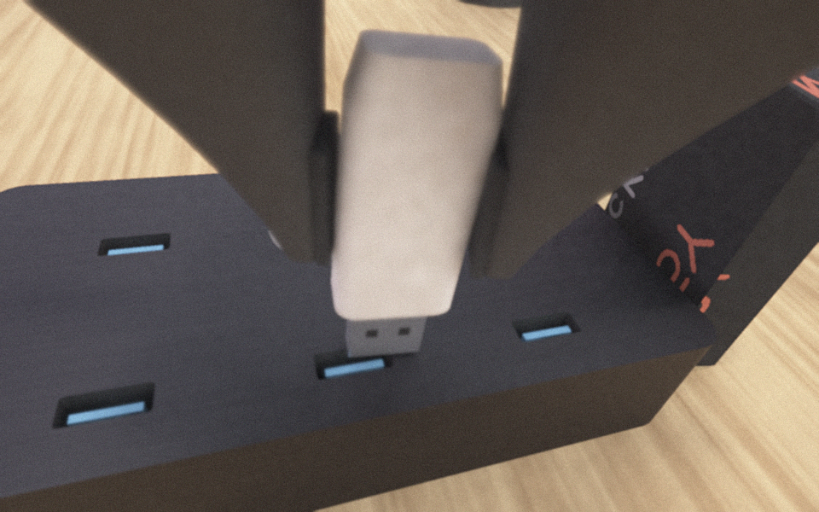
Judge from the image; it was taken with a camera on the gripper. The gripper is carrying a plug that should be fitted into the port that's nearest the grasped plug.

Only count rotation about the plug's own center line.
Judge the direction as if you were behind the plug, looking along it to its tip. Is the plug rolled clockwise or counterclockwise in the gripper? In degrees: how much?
counterclockwise, 15 deg

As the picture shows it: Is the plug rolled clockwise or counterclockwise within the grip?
counterclockwise

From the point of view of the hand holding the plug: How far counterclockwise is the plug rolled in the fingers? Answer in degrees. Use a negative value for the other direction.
15
